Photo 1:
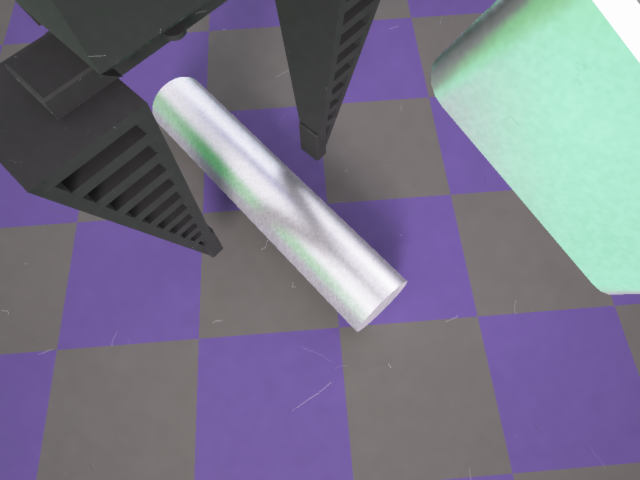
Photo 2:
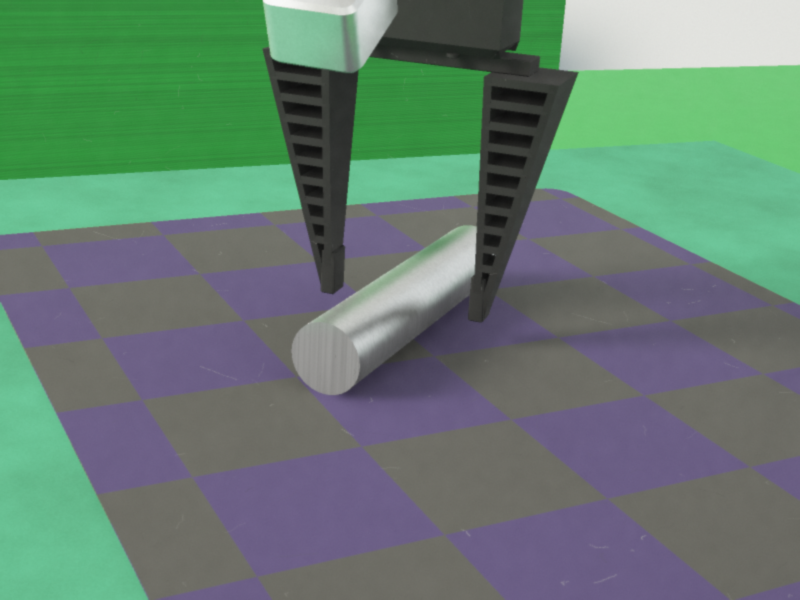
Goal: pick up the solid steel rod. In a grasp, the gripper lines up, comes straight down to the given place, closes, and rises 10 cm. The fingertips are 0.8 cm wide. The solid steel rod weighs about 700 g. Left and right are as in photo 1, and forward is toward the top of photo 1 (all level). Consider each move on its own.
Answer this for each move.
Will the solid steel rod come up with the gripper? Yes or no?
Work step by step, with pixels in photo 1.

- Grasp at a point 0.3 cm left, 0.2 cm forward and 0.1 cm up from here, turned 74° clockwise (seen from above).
Open fingertips: (202, 165) and (315, 216)
Their height above the table: 1.3 cm
Way in: a finger hits the solid steel rod at (311, 212).
Answer: No

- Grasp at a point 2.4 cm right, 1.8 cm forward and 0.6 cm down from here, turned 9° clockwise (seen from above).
Open fingertips: (267, 203) and (363, 137)
Their height above the table: 0.6 cm
Way in: a finger hits the solid steel rod at (253, 172).
Answer: No

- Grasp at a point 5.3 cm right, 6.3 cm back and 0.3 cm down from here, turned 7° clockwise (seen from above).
Open fingertips: (334, 388) and (441, 291)
Their height above the table: 0.9 cm
Way in: clear.
Between the pads: nothing. They close 0.6 cm to the side of it.
Answer: No
